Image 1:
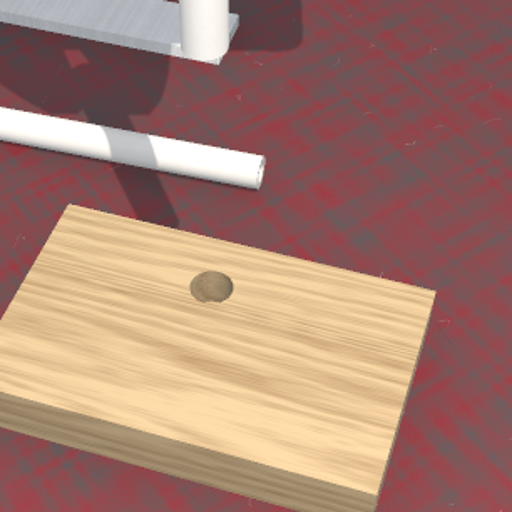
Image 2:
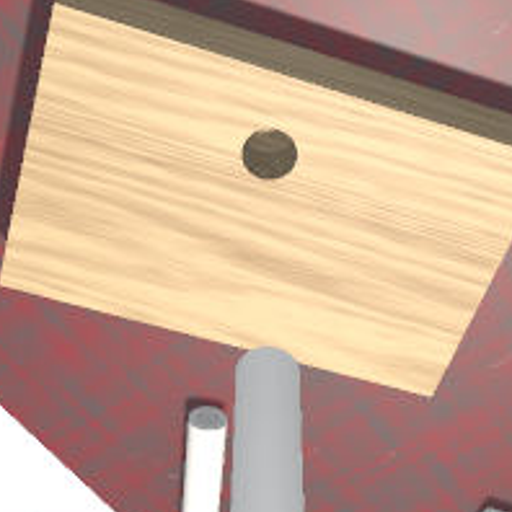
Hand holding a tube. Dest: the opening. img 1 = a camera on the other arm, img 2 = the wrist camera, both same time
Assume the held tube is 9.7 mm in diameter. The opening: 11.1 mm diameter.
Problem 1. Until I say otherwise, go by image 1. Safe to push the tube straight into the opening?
Yes. It's lined up and straight, so push it straight in.
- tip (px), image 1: (204, 45)
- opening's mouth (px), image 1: (211, 287)
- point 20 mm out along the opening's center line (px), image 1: (210, 231)
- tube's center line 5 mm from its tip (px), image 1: (204, 24)
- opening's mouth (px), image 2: (269, 154)
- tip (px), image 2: (267, 372)
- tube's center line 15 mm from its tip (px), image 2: (267, 435)
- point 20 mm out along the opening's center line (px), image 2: (269, 203)
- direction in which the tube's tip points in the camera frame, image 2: [-0.01, -0.65, 0.76]
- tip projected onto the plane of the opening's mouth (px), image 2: (267, 153)
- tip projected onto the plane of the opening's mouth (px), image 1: (210, 286)

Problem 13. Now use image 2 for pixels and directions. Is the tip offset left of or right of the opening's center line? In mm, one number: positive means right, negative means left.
-0.3

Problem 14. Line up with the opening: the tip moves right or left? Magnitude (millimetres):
0.3 mm right
